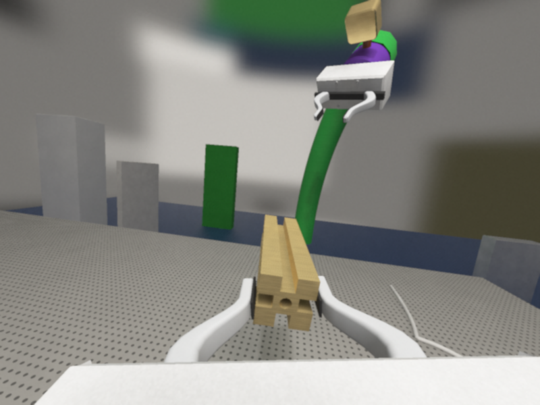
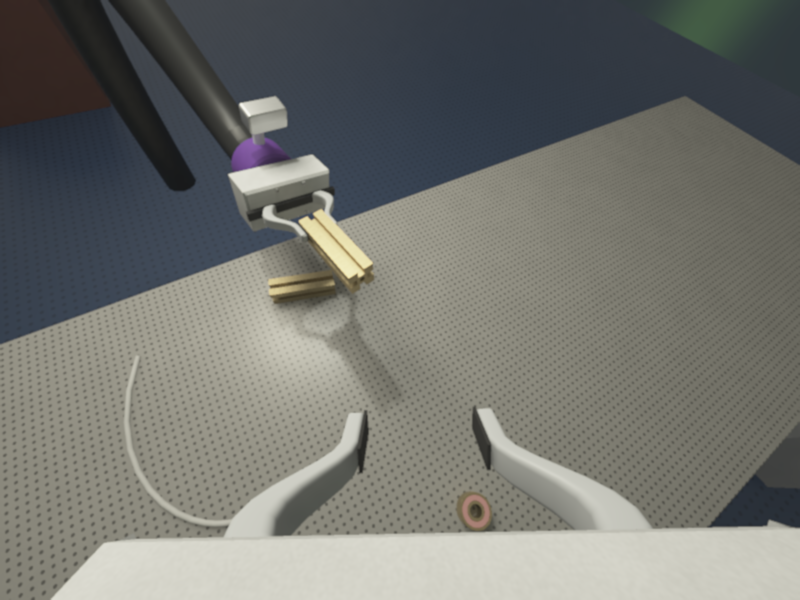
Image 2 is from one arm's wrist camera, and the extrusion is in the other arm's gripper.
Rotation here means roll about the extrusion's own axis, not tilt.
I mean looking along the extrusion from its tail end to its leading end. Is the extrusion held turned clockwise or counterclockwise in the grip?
clockwise
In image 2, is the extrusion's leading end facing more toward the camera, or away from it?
toward
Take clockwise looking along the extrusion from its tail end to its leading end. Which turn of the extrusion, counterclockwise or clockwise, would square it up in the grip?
counterclockwise
